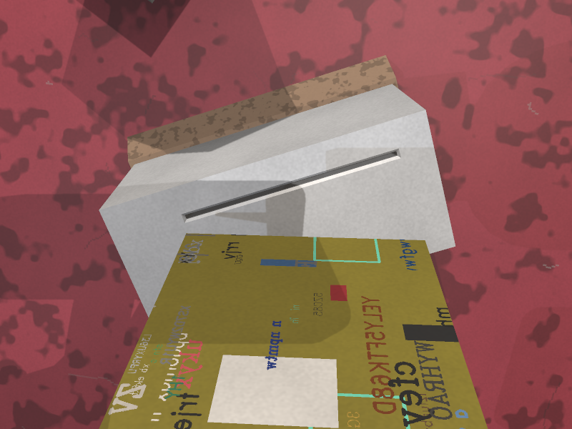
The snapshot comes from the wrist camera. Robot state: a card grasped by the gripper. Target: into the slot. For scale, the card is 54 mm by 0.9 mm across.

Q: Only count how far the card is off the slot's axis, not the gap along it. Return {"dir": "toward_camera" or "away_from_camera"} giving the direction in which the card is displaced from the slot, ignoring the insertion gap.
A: {"dir": "away_from_camera"}
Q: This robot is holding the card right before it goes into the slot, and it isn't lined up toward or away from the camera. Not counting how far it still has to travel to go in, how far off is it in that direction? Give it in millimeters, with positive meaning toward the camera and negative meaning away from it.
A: -7.9 mm
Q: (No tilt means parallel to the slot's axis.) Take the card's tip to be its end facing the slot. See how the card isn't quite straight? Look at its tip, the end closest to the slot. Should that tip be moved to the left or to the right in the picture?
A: Left
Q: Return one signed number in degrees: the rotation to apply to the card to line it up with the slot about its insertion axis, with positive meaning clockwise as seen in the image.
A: -17.4
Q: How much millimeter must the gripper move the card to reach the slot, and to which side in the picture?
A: 2.0 mm to the left
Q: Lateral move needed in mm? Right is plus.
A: -2.0 mm
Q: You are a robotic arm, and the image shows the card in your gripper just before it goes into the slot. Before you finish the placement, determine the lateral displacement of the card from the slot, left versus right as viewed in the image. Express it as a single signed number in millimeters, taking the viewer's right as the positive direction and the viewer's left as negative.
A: +2.0 mm
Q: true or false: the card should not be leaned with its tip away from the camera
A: false
